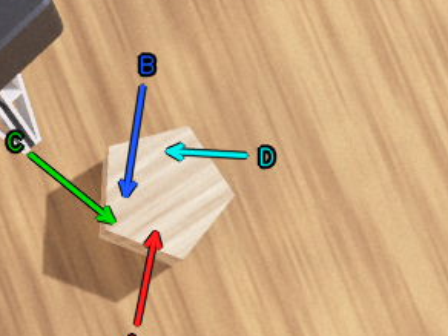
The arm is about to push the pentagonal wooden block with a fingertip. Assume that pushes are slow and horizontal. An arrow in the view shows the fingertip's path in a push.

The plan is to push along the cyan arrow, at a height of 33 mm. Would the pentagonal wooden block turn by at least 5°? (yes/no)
yes

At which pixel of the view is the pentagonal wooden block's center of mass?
(159, 196)

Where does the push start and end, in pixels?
From (245, 155) to (168, 151)
